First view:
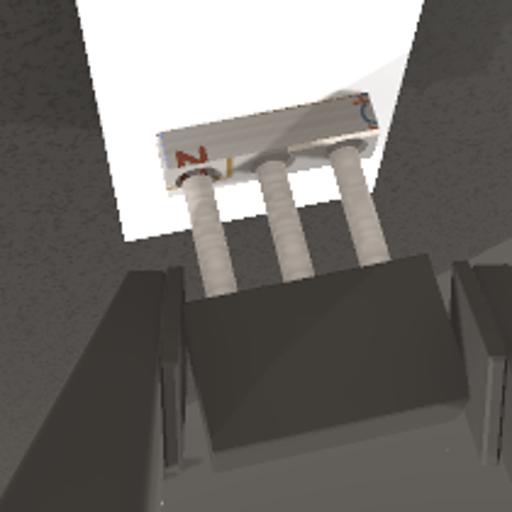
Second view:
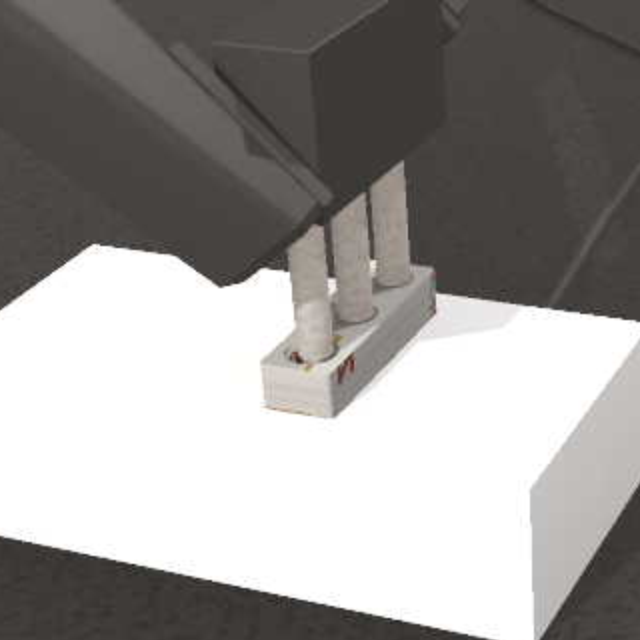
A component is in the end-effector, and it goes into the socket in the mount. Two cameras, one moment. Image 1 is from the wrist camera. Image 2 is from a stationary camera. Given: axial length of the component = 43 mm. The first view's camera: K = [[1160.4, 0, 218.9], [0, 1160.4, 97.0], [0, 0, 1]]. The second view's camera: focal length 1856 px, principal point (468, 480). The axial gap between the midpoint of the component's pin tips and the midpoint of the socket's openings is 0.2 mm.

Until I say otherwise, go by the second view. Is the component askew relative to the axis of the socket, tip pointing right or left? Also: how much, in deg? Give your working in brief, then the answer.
Tip at (356, 314)
30 mm back along its center line: (339, 103)
If it were straight, that would be at (339, 103)
The difference has a component of 0.0 px left
At about 7.8 px/mm, that's 0.0 / 7.8 = 0.0 mm
Its tail end leans asin(0.0 / 30) = 0° that way
Answer: 0 degrees
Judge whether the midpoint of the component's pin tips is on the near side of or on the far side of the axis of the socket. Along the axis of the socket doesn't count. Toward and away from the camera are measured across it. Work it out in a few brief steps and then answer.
The second view: tip at (356, 314), socket at (351, 313)
The first view: tip at (270, 167), socket at (272, 163)
Let g be the gap along the axis, d the offset away from the second view's camera, and s the offset to the right in the second view
s ≈ 0.7 mm
In the second view it looks -0.2 mm out along the axis: 0.9 g + 0.43 d = -0.2
In the first view it looks -0.5 mm across the axis (right is positive): 0.94 d + 0.33 s = -0.5
Solving: g = 0.1 mm, d = -0.8 mm
Answer: near side
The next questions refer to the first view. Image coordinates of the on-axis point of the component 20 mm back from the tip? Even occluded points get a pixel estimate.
(301, 284)
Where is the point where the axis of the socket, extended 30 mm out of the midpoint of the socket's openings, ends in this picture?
(319, 344)
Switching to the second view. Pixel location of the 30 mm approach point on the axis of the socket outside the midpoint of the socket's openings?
(333, 103)
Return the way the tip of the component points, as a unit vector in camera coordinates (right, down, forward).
[0.04, 0.86, 0.51]
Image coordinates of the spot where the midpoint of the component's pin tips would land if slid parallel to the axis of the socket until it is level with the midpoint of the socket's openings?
(356, 315)
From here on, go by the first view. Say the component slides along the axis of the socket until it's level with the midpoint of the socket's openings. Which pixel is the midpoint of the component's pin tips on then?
(270, 166)
